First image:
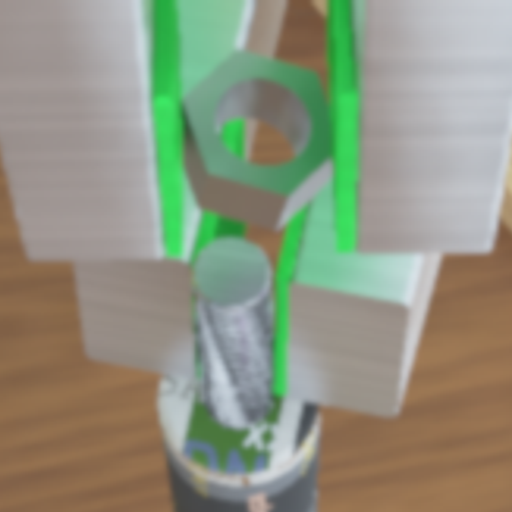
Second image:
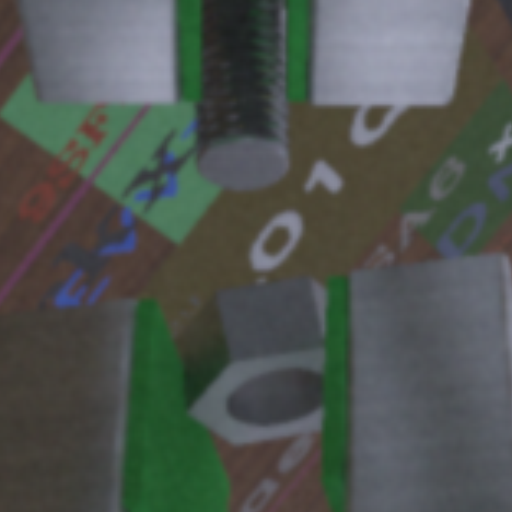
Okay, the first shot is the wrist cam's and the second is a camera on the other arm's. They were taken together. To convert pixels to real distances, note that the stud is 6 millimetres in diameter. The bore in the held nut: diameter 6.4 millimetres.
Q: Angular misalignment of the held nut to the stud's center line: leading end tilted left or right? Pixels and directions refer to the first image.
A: Left
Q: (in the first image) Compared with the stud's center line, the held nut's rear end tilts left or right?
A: Right
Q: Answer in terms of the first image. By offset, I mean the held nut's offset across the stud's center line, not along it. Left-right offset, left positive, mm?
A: -1.7 mm
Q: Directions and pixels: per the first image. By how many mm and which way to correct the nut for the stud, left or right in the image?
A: 1.7 mm left
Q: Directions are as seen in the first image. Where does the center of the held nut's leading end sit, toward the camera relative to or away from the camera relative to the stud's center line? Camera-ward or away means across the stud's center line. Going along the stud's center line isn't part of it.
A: Away
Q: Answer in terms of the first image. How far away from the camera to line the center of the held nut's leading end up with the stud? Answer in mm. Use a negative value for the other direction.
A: -2.0
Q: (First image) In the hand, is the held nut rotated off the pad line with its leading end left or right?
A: Left
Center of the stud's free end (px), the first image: (231, 272)
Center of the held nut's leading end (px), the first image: (250, 160)
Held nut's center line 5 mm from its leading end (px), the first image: (262, 122)
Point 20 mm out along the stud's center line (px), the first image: (223, 129)
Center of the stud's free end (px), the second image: (242, 166)
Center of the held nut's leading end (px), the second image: (262, 324)
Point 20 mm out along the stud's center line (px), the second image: (244, 457)
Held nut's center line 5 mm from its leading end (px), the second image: (278, 396)
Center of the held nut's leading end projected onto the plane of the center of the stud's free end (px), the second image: (260, 144)
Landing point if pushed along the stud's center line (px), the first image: (253, 246)
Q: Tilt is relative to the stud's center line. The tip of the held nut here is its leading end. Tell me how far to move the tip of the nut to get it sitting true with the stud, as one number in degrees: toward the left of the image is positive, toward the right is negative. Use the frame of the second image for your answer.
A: -10°
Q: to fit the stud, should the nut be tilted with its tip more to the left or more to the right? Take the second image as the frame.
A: right
